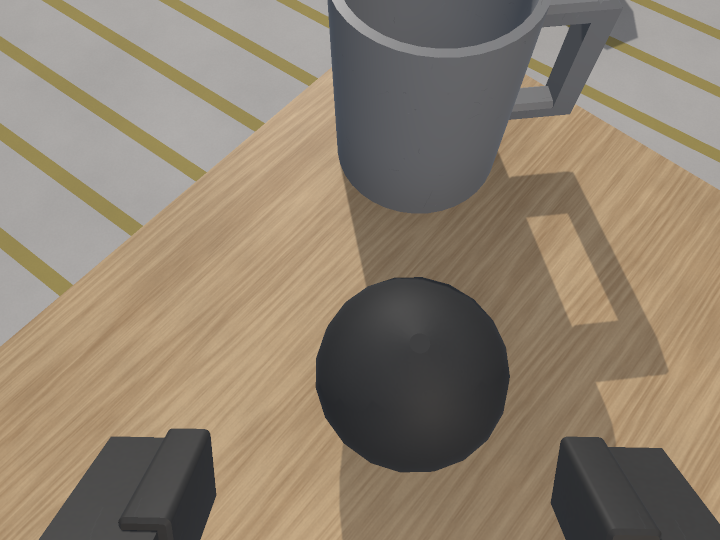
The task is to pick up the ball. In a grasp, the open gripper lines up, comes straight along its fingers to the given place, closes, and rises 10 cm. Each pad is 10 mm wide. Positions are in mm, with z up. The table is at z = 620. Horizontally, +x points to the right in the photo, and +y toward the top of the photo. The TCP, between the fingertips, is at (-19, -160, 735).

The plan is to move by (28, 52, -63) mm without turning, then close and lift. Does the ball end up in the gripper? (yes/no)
no

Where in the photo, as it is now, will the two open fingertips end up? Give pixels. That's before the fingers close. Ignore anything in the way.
(381, 299) and (558, 303)
